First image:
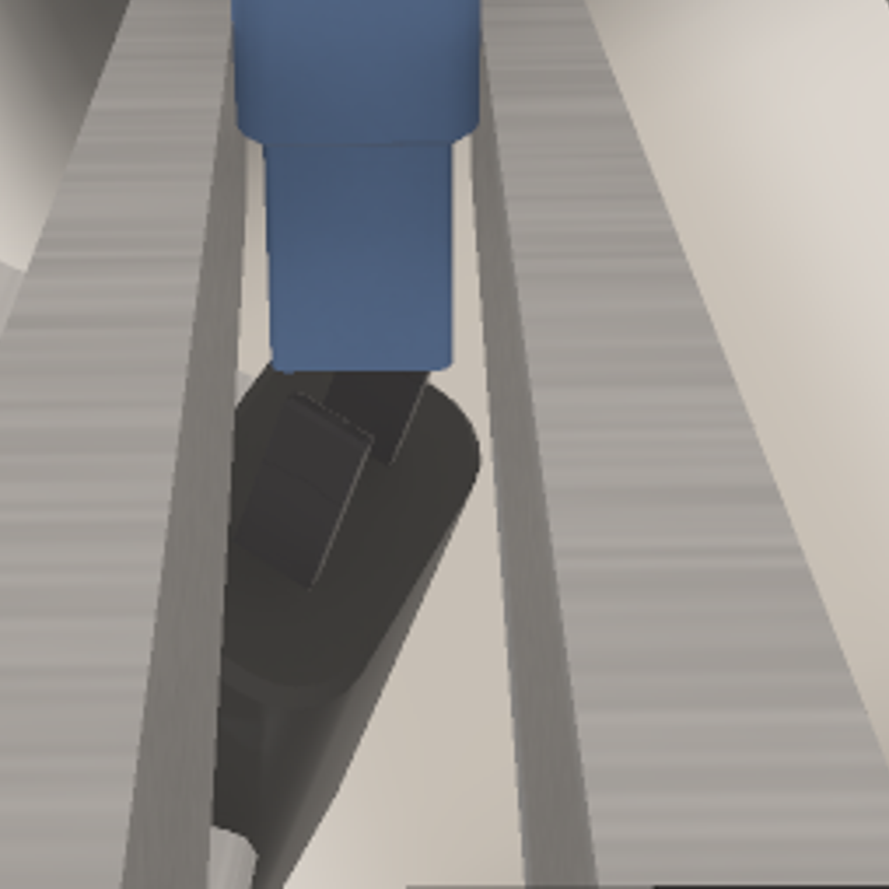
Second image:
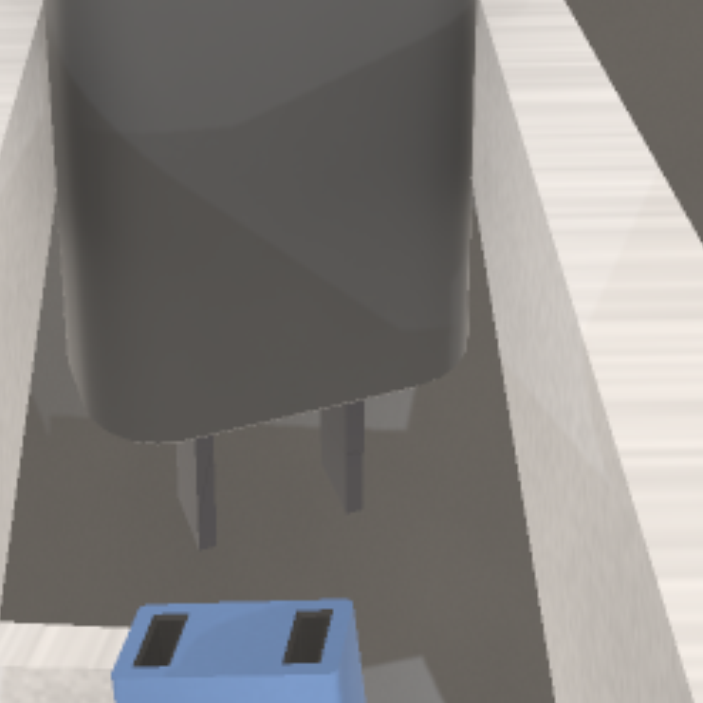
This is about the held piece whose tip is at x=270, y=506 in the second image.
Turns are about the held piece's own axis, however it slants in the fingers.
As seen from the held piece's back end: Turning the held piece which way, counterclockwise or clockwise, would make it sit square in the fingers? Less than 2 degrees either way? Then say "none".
clockwise
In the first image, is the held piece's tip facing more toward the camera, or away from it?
toward
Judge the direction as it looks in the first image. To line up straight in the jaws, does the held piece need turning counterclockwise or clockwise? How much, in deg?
counterclockwise, 18 degrees
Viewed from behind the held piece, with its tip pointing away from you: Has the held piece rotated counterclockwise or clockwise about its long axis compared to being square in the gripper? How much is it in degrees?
counterclockwise, 18 degrees
